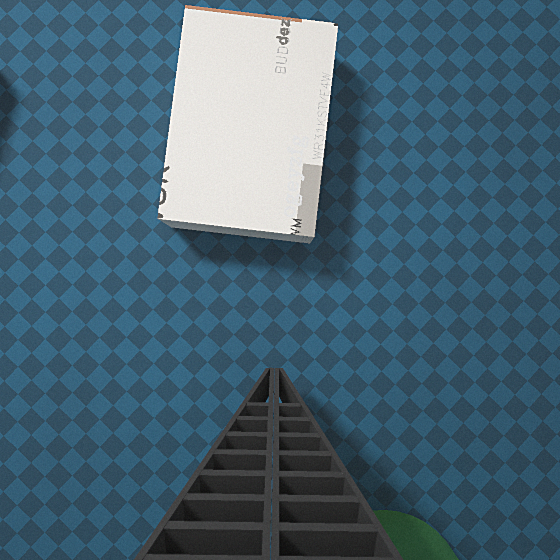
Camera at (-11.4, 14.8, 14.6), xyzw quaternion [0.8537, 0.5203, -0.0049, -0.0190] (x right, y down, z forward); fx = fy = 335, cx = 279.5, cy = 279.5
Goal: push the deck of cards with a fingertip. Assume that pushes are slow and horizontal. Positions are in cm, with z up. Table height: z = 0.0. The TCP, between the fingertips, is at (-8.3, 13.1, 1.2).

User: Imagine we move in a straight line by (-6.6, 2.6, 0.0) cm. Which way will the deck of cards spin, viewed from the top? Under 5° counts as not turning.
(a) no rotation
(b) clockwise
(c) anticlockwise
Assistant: a
